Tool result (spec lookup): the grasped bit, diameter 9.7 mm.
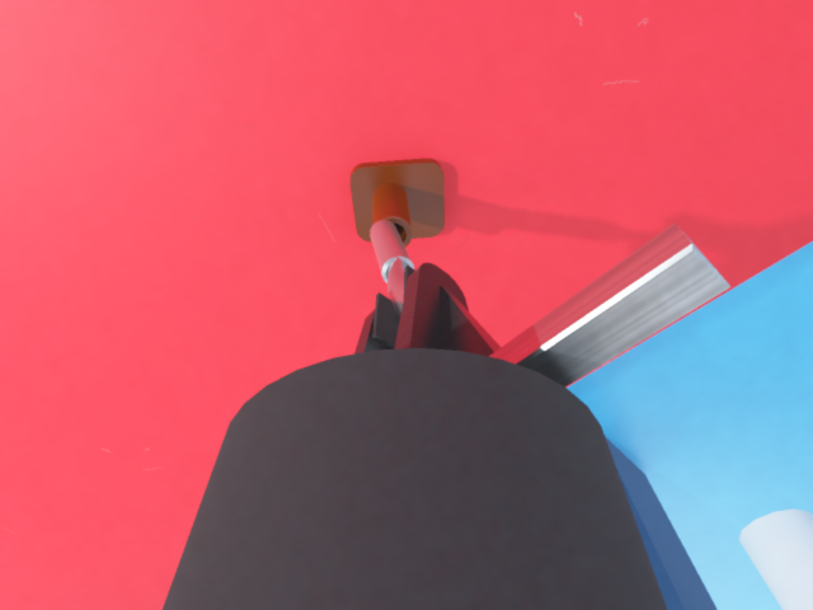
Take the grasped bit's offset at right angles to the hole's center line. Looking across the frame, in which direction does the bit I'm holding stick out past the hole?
To the left.

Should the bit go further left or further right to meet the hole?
right

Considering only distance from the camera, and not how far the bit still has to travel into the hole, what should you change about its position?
Move it farther from the camera

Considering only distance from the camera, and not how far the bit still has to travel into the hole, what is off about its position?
It is too close to the camera

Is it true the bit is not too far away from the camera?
Yes

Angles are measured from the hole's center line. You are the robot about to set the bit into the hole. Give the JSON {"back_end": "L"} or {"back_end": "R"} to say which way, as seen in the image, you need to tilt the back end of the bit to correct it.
{"back_end": "L"}

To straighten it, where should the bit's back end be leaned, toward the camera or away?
It should be leaned away from the camera.

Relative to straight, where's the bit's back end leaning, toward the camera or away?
It's leaning toward the camera.
